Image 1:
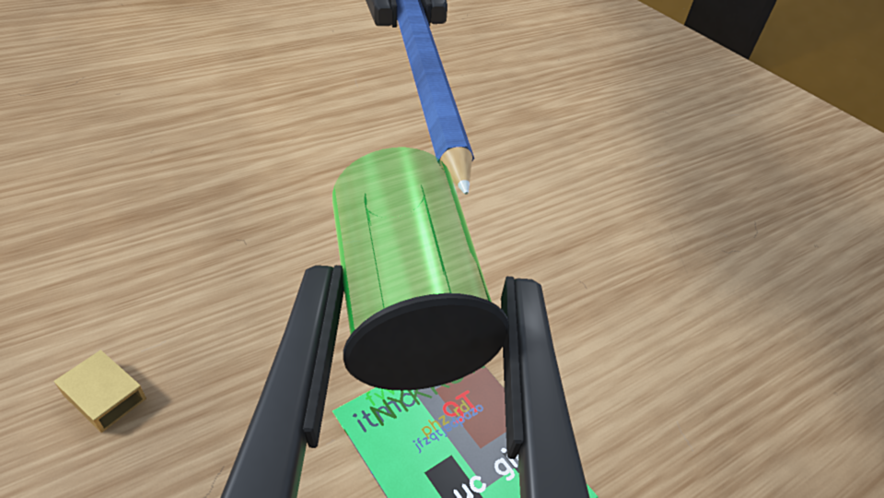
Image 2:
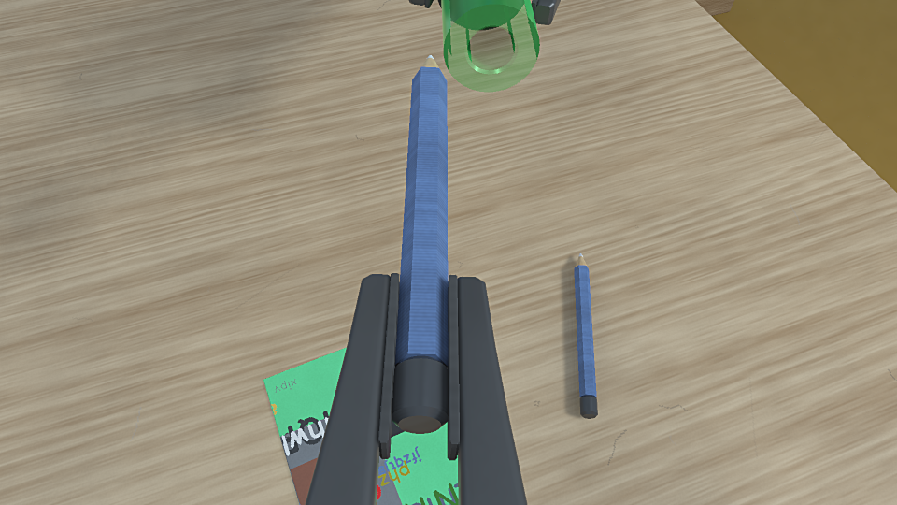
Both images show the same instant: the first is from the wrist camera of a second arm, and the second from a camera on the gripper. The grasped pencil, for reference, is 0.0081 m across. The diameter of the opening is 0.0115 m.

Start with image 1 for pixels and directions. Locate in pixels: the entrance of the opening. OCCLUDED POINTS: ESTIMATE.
(393, 194)

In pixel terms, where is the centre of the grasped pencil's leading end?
(466, 193)

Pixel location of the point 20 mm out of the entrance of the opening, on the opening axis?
(378, 128)

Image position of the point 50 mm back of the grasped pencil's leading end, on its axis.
(423, 56)

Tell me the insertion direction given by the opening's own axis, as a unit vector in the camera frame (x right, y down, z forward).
[0.21, 0.76, -0.62]

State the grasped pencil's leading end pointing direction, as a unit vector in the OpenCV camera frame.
[0.19, 0.75, -0.63]

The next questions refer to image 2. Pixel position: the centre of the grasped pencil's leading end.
(430, 56)

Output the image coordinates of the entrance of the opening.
(491, 50)

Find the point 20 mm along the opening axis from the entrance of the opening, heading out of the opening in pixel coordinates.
(498, 99)

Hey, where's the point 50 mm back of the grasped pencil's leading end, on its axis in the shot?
(426, 204)

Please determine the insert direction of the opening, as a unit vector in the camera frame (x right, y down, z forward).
[-0.03, -0.76, 0.65]

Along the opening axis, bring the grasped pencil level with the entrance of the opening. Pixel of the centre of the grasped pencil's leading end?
(430, 56)

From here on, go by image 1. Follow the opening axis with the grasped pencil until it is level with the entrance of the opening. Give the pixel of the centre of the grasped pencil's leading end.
(466, 193)

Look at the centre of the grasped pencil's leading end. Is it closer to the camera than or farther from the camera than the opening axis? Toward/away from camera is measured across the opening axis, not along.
farther

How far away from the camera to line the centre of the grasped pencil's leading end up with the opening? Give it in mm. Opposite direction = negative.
-5.4

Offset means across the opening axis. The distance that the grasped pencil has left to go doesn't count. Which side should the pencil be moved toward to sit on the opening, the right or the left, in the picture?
left

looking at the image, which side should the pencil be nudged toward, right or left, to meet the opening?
left

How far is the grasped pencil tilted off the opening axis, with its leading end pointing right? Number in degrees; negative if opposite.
-1

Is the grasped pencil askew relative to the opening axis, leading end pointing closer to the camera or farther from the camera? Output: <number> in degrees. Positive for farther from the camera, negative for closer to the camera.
-1
